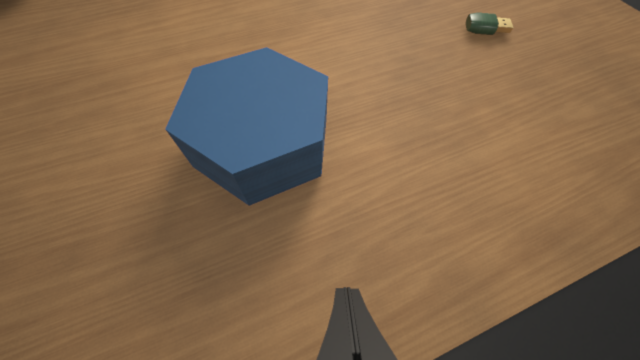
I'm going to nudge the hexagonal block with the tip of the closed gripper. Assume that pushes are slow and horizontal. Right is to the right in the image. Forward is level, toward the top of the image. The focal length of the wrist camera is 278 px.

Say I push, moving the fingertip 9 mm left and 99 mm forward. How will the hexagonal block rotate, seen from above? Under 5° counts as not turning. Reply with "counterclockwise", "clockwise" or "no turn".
counterclockwise
